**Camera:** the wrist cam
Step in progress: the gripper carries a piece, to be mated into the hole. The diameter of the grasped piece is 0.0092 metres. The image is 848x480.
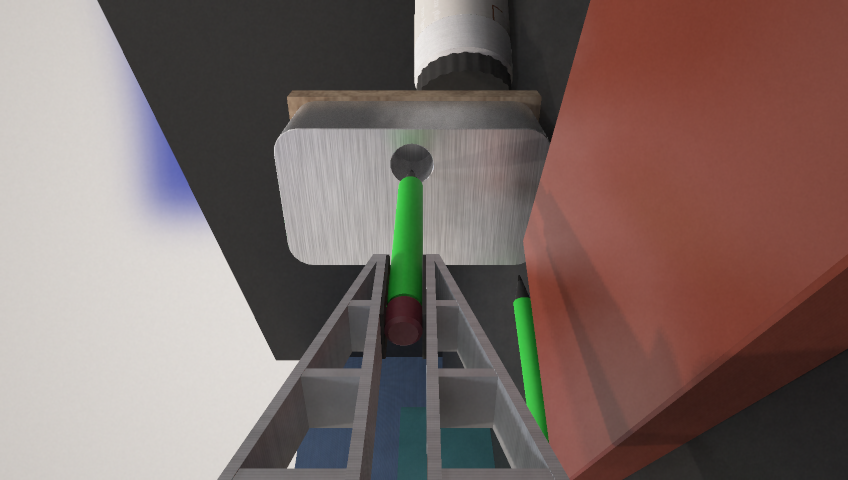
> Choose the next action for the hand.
It's lined up and straight, so push it straight in.
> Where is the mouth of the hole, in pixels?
[412, 164]
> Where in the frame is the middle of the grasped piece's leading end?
[411, 170]
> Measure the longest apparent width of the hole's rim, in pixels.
42
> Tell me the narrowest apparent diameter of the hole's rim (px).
39
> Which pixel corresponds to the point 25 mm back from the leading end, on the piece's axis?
[410, 198]
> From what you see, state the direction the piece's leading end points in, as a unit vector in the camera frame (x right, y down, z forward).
[0.00, -0.51, 0.86]
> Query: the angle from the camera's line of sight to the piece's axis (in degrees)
23
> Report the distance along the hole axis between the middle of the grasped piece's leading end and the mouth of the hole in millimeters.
0.2 mm
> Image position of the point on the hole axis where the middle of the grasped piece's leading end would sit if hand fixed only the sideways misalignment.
[412, 164]
